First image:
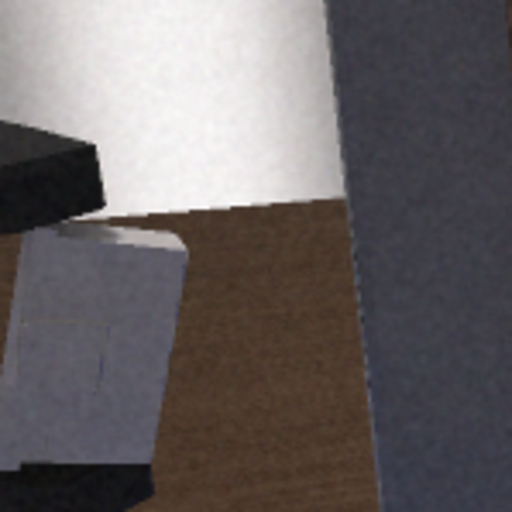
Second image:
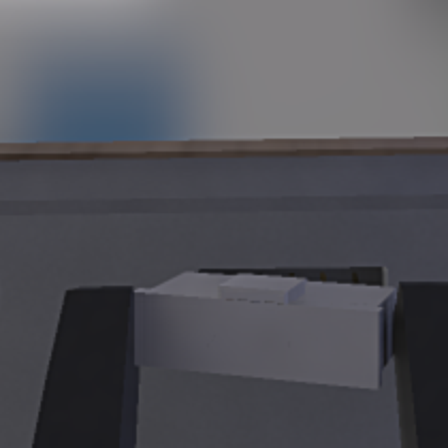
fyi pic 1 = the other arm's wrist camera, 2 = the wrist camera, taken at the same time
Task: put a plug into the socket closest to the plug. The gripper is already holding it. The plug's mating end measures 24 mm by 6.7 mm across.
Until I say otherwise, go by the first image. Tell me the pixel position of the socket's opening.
(360, 313)

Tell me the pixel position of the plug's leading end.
(165, 348)

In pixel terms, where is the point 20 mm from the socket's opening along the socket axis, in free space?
(174, 334)

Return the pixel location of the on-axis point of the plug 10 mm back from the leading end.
(58, 342)

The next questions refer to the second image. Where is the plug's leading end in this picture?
(288, 310)

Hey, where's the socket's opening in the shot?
(292, 293)

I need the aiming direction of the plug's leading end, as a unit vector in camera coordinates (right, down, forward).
[0.28, 0.11, 0.95]

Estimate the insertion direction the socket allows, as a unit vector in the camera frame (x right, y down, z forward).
[0.00, -0.12, 0.99]

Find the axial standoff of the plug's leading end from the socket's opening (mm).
20 mm

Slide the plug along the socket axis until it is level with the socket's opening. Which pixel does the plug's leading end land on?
(284, 239)

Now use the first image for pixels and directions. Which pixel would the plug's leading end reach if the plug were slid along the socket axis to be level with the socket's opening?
(363, 326)

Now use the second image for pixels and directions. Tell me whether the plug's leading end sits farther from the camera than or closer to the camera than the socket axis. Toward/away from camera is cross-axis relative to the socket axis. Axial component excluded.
closer

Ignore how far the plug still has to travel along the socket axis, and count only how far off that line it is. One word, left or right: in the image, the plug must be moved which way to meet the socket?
right

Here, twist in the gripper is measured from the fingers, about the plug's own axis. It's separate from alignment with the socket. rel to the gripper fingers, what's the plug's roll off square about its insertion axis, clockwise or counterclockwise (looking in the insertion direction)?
clockwise

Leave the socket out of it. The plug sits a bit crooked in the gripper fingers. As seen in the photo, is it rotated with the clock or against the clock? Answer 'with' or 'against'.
with

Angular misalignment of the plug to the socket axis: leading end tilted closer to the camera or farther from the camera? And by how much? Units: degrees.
farther, 15 degrees

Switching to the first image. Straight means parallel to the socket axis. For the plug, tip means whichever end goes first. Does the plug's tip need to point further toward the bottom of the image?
No

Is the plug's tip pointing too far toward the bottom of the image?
Yes
